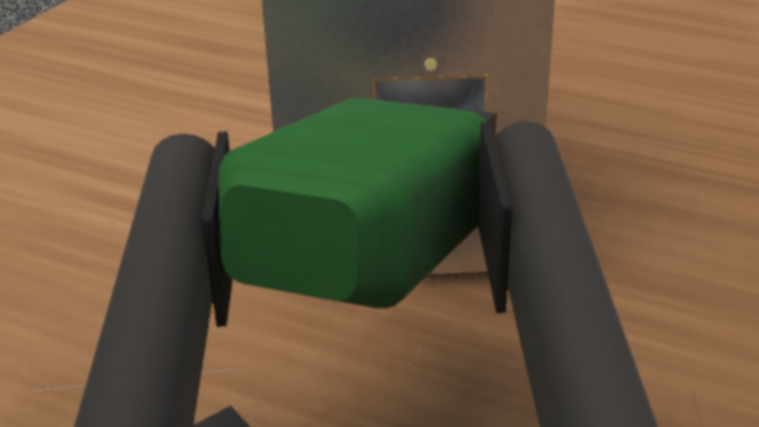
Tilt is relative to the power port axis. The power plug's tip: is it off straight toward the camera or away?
Away, by 21°.
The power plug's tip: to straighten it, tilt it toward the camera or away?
Toward, by 21°.
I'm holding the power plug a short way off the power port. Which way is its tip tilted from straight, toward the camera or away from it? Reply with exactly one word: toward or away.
away
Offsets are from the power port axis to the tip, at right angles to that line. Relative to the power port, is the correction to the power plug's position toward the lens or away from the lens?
Away from the lens
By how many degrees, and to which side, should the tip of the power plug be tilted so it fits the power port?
21° to the left
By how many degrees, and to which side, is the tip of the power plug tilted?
21° to the right
